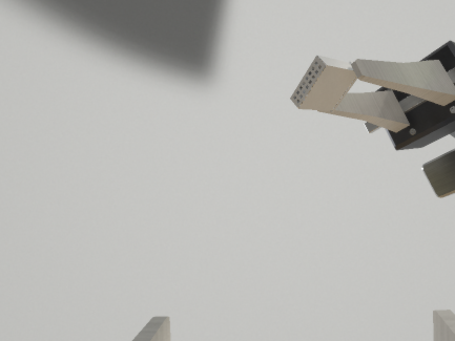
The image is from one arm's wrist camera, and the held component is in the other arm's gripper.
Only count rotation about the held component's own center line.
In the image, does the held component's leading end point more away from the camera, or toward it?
toward
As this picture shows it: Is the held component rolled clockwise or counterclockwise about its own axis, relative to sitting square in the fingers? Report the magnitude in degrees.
counterclockwise, 19.2 degrees
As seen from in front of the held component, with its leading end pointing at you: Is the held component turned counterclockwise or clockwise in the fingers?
counterclockwise
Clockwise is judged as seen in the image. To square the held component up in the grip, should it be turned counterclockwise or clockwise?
clockwise
